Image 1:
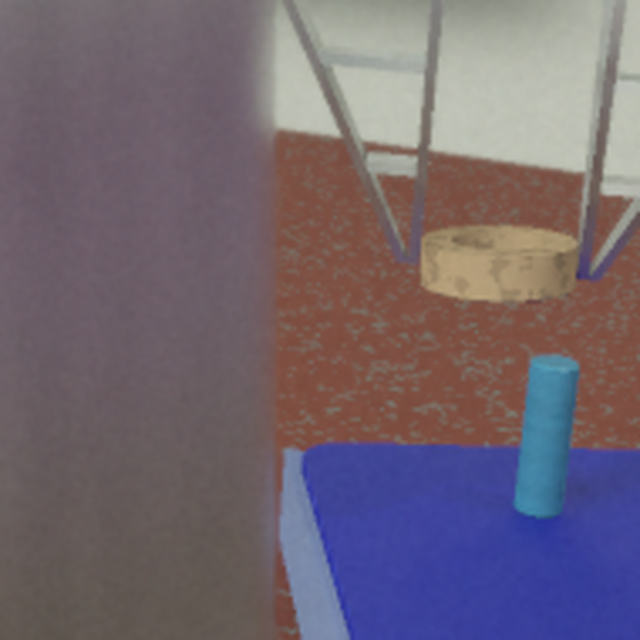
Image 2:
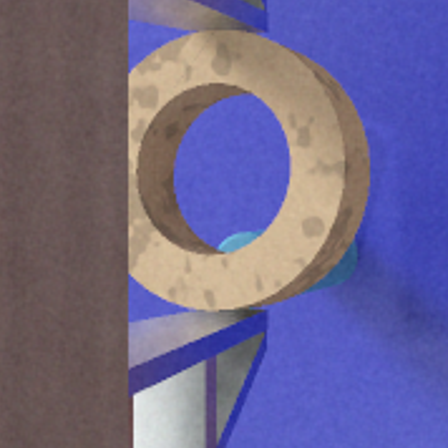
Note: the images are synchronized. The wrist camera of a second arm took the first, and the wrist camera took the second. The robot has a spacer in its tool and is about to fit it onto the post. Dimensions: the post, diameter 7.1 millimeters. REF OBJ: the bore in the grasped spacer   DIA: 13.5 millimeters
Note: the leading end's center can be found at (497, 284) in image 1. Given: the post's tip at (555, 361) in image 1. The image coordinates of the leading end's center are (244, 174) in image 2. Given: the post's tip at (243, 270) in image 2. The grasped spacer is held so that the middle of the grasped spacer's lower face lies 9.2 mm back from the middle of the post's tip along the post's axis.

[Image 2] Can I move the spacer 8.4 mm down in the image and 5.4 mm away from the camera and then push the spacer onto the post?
Not yet. Swing the spacer's rear end 4° down in the image, pivoting on its leading end. Then make that move, and guide it straight on.
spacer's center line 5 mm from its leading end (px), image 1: (499, 250)
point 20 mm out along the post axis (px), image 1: (572, 222)
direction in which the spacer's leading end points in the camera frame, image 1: [-0.02, 0.97, 0.25]
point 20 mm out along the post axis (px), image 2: (133, 292)
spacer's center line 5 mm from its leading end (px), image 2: (218, 170)
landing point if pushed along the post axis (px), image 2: (287, 174)
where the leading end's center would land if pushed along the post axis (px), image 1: (491, 346)
